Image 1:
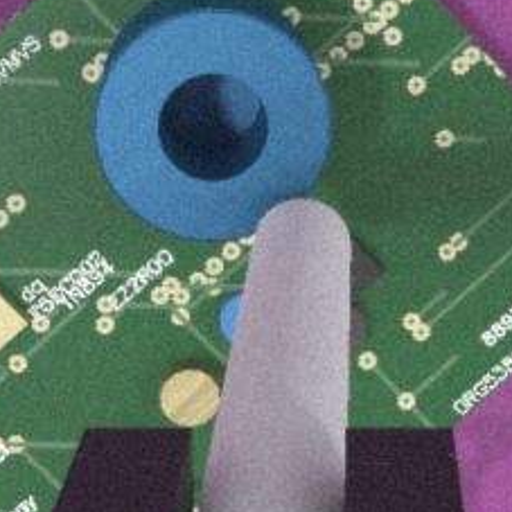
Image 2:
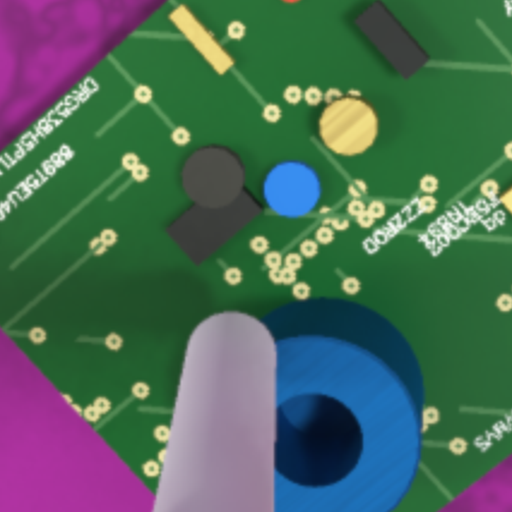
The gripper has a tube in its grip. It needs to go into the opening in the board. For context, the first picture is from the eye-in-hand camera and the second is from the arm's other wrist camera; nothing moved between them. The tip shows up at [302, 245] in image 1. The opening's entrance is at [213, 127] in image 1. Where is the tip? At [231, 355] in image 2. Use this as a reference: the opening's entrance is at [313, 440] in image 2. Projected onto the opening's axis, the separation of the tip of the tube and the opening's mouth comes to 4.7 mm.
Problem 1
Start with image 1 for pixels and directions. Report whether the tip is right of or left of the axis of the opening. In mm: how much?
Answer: right, 8.3 mm
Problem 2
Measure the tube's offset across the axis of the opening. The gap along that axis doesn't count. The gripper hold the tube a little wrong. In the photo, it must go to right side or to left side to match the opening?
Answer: Left side
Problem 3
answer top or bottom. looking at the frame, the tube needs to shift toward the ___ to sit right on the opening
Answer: top
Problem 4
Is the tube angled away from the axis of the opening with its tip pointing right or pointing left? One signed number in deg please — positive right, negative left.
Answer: +6
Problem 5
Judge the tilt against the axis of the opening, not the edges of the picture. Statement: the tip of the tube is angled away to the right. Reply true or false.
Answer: true
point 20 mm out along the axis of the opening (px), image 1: [217, 177]
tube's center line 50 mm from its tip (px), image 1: [278, 455]
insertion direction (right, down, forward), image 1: [-0.10, -0.18, 0.98]
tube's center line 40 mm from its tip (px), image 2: [215, 496]
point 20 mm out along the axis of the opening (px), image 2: [296, 510]
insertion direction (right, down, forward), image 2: [0.10, -0.19, 0.98]
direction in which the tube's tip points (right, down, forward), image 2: [0.00, -0.19, 0.98]
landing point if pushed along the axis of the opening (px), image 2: [237, 342]
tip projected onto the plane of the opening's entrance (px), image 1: [298, 232]
